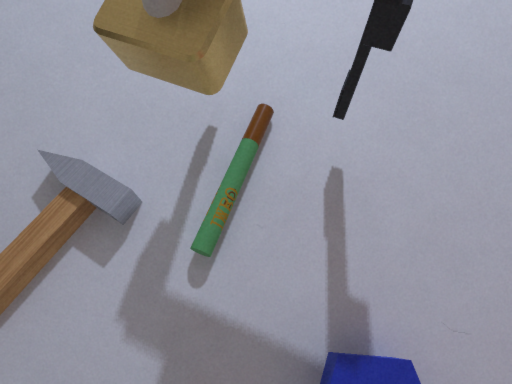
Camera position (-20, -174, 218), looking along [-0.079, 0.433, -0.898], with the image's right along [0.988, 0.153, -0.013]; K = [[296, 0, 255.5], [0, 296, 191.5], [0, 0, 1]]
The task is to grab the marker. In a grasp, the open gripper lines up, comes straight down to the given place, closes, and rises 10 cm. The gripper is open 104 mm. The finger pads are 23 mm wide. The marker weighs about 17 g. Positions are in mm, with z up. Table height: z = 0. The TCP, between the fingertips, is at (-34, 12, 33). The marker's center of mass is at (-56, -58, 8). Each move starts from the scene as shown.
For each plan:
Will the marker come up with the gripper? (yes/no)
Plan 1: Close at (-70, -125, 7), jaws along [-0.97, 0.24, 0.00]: yes
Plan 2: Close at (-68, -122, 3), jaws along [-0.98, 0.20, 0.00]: yes
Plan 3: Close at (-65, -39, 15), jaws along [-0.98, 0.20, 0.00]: no
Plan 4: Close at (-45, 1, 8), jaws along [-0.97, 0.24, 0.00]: yes
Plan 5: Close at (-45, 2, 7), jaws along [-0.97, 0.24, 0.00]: yes
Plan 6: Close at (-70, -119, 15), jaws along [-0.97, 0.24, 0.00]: no
